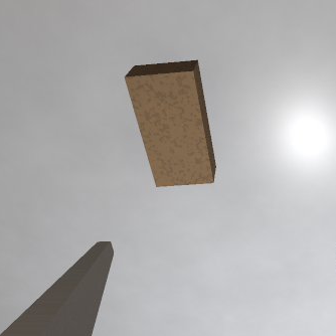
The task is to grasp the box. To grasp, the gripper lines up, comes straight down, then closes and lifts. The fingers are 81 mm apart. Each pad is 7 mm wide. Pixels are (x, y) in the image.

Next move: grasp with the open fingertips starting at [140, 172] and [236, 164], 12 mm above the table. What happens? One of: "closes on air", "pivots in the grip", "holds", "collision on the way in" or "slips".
holds
